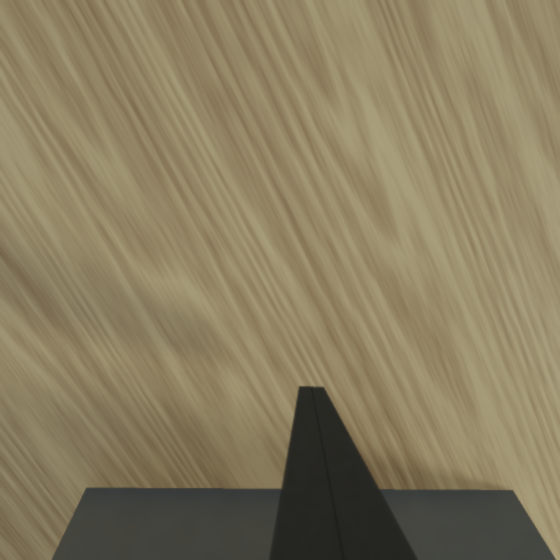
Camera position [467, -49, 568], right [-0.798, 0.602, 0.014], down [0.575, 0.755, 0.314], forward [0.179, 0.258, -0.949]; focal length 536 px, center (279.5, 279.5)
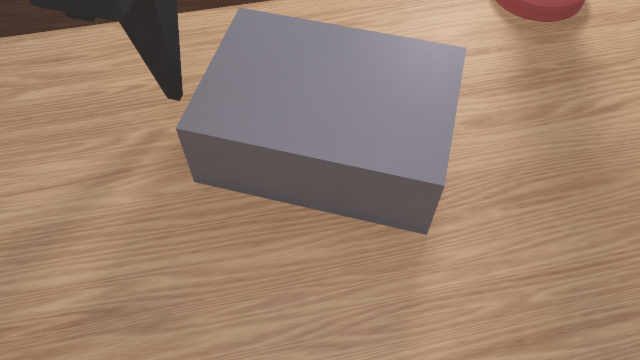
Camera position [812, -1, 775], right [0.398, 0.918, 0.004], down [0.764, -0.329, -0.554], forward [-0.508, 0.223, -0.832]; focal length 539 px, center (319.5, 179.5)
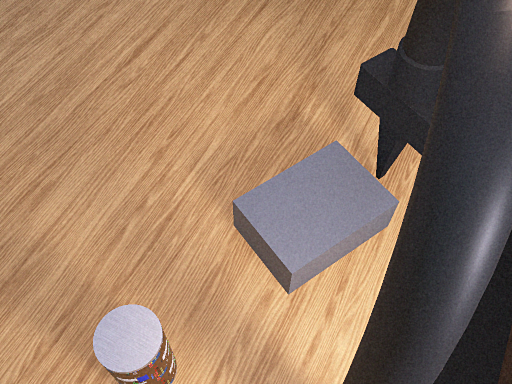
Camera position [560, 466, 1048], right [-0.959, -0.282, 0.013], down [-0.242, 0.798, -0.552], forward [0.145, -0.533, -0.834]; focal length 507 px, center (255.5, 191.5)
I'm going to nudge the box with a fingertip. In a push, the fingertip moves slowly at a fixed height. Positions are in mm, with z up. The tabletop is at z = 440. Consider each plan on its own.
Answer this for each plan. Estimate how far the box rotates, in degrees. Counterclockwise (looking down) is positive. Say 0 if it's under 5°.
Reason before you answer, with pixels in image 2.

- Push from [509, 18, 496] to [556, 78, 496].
Center of mass: [328, 115]
Path: [176, 64] to [276, 84]
Looking along the push, its line passes 1 mm right of the center of mass.
That leaves almost no lever to turn it.
Answer: 0

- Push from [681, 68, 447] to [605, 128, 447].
Center of mass: [328, 115]
Path: [335, 268] to [365, 153]
Looking along the push, its line passes 32 mm right of the center of mass.
Pushing on the right turns it counterclockwise.
Answer: 17

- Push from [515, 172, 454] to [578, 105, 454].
Center of mass: [328, 115]
Path: [366, 54] to [323, 132]
Looking along the push, its line passes 3 mm right of the center of mass.
That leaves almost no lever to turn it.
Answer: 0

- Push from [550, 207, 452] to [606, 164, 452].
Center of mass: [328, 115]
Path: [422, 71] to [408, 136]
Looking along the push, its line passes 60 mm left of the center of mass.
Pushing on the left turns it clockwise.
Answer: -24

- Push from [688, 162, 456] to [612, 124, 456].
Center of mass: [328, 115]
Path: [466, 221] to [365, 155]
Looking along the push, its line passes 2 mm left of the center of mass.
That leaves almost no lever to turn it.
Answer: 0
